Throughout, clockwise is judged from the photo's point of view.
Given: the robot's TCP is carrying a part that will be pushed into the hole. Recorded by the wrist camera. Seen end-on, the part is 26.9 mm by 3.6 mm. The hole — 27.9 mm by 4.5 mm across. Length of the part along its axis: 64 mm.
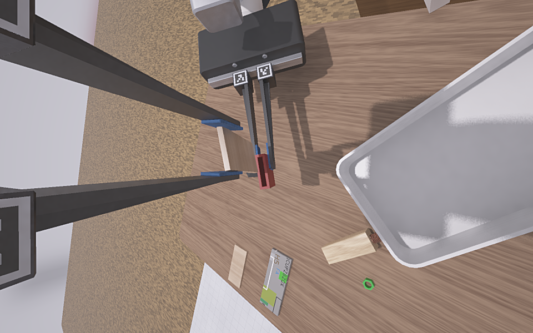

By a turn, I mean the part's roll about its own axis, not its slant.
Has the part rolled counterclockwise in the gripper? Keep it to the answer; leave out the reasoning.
Yes

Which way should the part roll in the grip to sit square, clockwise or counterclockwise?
Clockwise
